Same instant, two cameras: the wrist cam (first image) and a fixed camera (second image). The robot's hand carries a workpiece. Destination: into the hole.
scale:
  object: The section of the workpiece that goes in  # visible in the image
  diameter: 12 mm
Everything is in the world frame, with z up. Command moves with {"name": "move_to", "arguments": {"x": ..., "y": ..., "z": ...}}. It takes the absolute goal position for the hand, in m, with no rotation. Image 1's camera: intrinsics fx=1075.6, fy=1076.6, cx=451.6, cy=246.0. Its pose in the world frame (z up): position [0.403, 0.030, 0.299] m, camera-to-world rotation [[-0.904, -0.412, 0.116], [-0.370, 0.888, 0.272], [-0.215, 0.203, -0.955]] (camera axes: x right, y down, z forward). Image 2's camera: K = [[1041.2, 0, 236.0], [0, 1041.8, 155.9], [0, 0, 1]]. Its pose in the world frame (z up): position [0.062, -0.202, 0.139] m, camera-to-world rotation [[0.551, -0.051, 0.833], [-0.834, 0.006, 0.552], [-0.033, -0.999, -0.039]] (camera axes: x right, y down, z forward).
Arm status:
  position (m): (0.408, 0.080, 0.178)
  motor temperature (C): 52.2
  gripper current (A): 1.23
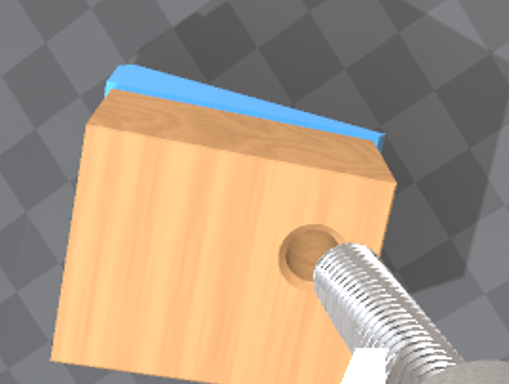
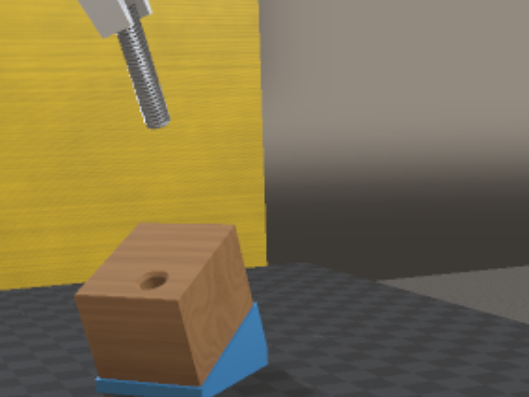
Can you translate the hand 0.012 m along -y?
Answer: {"name": "move_to", "arguments": {"x": 0.408, "y": 0.068, "z": 0.178}}
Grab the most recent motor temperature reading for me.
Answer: 52.2 C
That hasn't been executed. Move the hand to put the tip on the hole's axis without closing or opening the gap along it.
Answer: {"name": "move_to", "arguments": {"x": 0.401, "y": 0.102, "z": 0.176}}
